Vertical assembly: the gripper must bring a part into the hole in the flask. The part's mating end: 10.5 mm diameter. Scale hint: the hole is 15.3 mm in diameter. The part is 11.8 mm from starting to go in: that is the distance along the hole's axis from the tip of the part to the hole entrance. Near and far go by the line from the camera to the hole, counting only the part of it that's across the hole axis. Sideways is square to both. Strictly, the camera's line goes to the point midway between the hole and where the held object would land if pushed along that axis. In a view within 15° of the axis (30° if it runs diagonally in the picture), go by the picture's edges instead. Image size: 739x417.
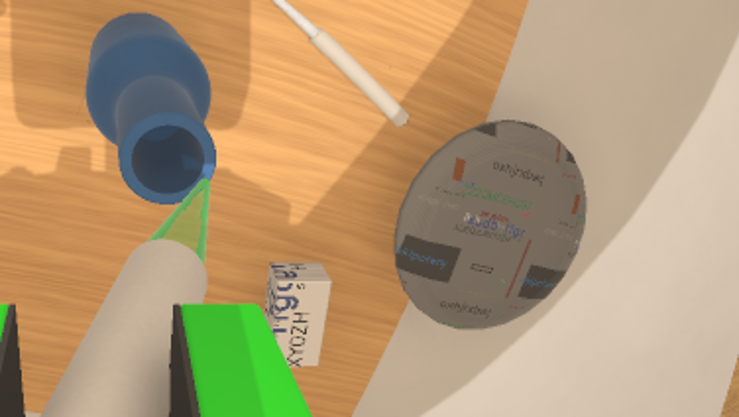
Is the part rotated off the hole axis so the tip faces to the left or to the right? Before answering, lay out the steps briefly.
Tip at (205, 183)
50 mm back along its center line: (153, 305)
If it were straight, that would be at (255, 315)
The difference has a component of 94.0 px to the left
At about 7.72 px/mm, that's 94.0 / 7.72 = 12.2 mm
Its rear end leans asin(12.2 / 50) = 14° that way, so its tip points to the right
=> right

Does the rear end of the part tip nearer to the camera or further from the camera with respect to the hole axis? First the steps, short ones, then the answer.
Tip at (205, 183)
50 mm back along its center line: (153, 305)
If it were straight, that would be at (255, 315)
The difference has a component of 32.6 px nearer to the camera
At about 6.63 px/mm, that's 32.6 / 6.63 = 4.9 mm
Its rear end leans asin(4.9 / 50) = 6° that way, so its tip points further from the camera
=> nearer

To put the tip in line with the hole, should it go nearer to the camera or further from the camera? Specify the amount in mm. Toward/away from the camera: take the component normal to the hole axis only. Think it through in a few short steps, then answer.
Tip at (205, 183), hole at (168, 160)
Gap along the axis ≈ 11.8 mm
Pushed straight in, it lands at (197, 164)
Its miss has a component of 13.6 px further from the camera
Scale that way ≈ 4.49 px/mm
Offset = 13.6 / 4.49 = 3.0 mm
=> nearer, 3.0 mm

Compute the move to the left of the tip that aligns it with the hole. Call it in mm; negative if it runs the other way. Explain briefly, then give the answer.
Tip at (205, 183), hole at (168, 160)
Gap along the axis ≈ 11.8 mm
Pushed straight in, it lands at (197, 164)
Its miss has a component of 26.5 px to the right
Scale that way ≈ 4.76 px/mm
Offset = 26.5 / 4.76 = 5.6 mm
=> 5.6
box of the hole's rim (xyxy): [131, 125, 204, 193]
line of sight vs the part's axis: 20°
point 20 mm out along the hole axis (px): (177, 193)
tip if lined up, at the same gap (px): (173, 178)
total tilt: 15°
